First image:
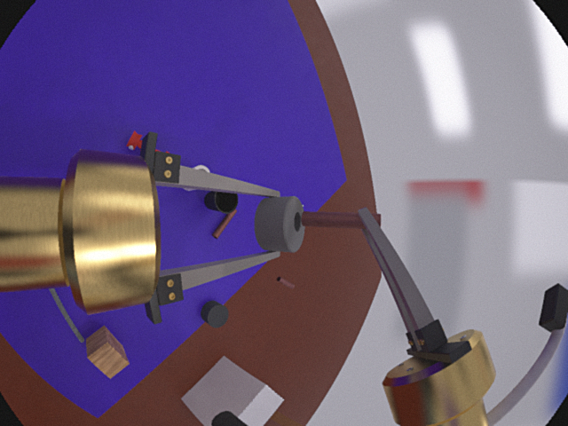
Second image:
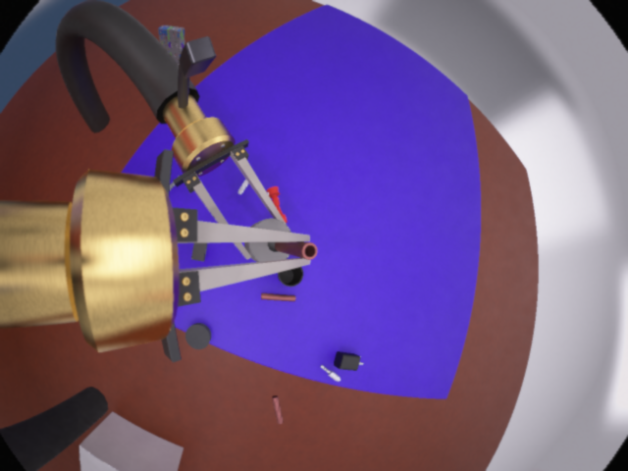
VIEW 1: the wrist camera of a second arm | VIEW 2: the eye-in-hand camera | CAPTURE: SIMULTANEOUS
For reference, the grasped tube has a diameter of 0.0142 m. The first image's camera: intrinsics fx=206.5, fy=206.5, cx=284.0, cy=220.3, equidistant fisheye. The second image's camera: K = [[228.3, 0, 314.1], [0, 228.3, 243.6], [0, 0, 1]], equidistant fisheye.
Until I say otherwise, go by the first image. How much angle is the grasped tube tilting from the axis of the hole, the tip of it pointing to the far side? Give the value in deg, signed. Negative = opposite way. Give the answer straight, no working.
-3
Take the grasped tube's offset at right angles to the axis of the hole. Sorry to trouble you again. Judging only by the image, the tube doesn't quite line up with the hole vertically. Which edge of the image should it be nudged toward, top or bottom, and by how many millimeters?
Bottom, 3.0 mm
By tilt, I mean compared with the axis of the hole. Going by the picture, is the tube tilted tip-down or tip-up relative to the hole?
tip-up
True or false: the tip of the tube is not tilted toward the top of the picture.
False
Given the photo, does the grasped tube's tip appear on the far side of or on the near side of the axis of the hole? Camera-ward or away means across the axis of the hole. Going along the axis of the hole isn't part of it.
Far side
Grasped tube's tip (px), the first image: (303, 218)
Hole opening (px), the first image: (297, 221)
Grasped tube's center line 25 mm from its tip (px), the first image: (329, 219)
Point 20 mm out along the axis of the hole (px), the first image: (318, 222)
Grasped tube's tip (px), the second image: (280, 245)
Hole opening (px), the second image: (275, 243)
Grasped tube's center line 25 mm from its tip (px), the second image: (289, 247)
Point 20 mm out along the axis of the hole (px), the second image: (281, 243)
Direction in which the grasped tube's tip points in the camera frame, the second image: [-0.46, -0.06, 0.88]
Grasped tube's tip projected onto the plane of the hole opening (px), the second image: (279, 245)
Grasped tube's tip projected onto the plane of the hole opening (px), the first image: (299, 218)
